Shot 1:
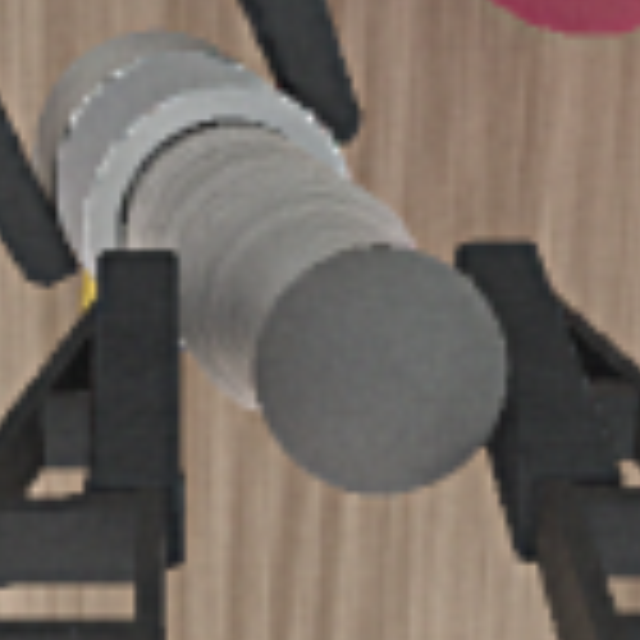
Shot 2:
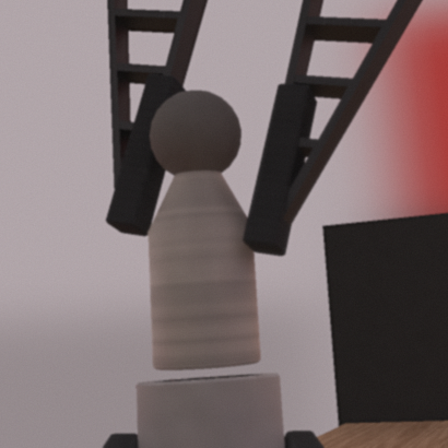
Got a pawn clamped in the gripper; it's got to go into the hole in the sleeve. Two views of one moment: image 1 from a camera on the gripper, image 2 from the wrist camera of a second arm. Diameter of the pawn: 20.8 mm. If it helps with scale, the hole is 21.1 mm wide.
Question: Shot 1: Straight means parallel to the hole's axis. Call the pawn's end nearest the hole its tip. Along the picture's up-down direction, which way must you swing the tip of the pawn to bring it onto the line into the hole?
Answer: Upward
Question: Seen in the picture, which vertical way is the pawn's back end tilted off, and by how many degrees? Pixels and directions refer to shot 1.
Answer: Up, 3°
